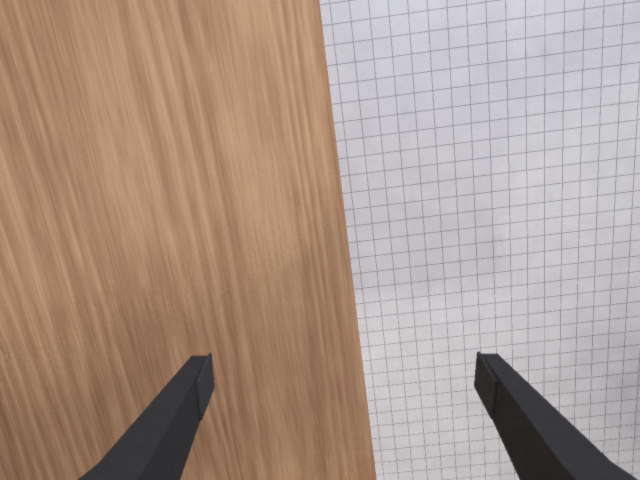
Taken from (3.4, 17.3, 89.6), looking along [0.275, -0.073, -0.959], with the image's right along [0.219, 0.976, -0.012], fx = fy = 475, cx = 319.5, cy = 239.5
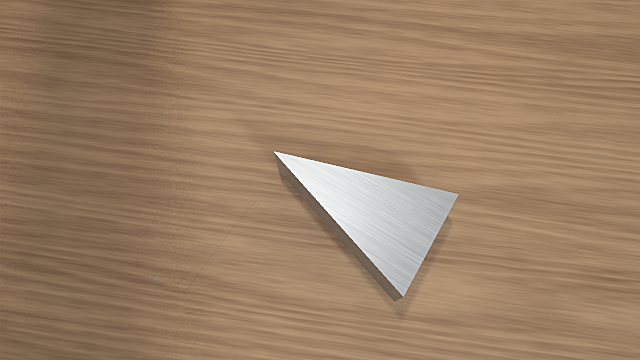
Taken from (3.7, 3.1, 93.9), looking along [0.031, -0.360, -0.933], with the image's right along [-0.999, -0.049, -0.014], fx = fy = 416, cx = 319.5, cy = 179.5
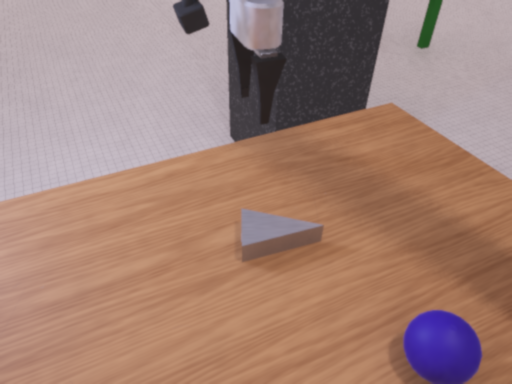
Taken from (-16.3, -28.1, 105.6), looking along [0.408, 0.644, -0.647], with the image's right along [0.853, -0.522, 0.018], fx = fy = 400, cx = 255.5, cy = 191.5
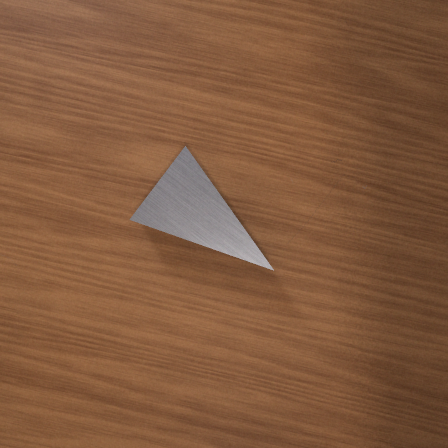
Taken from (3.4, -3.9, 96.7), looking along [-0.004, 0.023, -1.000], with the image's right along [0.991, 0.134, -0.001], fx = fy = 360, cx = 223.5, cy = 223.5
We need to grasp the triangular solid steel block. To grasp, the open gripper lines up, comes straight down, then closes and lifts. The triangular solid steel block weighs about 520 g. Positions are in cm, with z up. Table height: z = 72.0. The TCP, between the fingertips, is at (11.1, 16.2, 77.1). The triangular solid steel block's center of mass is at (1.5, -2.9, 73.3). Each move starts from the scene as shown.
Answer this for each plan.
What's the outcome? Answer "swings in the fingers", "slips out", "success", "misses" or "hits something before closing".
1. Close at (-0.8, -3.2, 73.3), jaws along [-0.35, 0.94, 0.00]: slips out
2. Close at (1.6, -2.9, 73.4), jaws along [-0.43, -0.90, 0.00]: success
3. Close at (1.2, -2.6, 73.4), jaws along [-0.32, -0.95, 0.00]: success
